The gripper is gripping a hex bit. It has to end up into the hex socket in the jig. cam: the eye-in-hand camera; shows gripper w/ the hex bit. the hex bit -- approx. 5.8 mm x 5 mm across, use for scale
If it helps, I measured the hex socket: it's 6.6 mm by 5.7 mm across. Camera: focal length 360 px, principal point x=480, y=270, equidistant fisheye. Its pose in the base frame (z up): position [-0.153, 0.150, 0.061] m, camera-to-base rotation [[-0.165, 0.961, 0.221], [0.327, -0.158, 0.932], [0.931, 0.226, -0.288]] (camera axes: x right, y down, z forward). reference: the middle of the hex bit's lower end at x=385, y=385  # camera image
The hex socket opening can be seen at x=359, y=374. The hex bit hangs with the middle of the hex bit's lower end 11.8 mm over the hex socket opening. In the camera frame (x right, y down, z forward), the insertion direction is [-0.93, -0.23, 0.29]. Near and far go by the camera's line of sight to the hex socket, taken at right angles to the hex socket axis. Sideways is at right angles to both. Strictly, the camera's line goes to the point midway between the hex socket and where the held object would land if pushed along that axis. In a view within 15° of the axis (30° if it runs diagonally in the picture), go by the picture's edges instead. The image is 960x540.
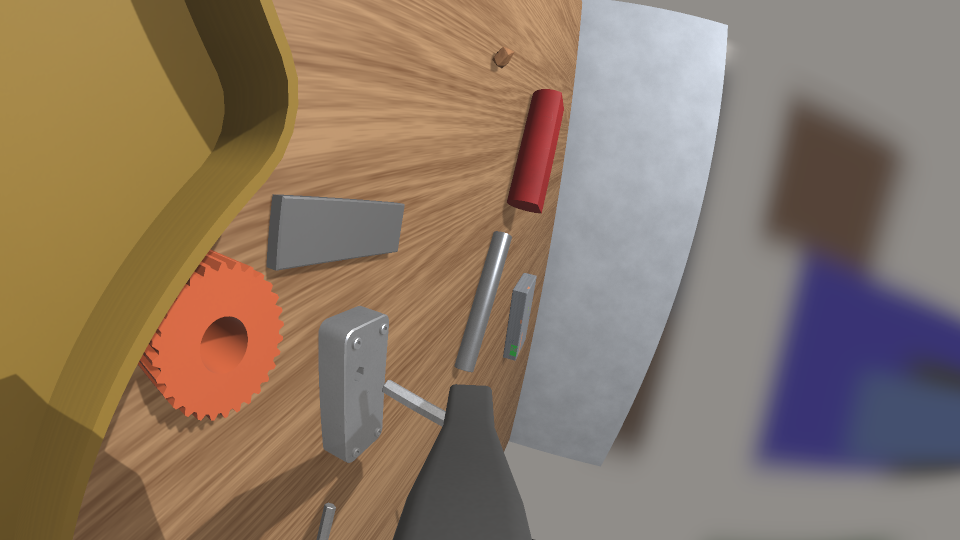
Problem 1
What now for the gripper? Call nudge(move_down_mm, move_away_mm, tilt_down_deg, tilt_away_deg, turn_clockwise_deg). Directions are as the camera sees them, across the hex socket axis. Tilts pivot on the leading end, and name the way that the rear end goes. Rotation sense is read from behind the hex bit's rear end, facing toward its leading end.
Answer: nudge(0.0, -0.7, -8, -6, 0)
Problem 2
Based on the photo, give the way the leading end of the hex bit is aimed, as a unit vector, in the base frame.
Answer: [-0.17, 0.01, -0.99]
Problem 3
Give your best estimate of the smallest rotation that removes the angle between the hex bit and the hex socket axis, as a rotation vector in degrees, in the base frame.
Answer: [0, -10, 0]
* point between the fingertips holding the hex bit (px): x=469, y=422
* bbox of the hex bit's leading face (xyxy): [381, 379, 390, 391]
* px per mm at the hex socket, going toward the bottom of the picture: 2.6
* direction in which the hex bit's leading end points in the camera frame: [-0.89, -0.39, 0.25]
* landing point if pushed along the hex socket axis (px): x=360, y=374
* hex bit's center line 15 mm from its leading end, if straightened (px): x=422, y=400
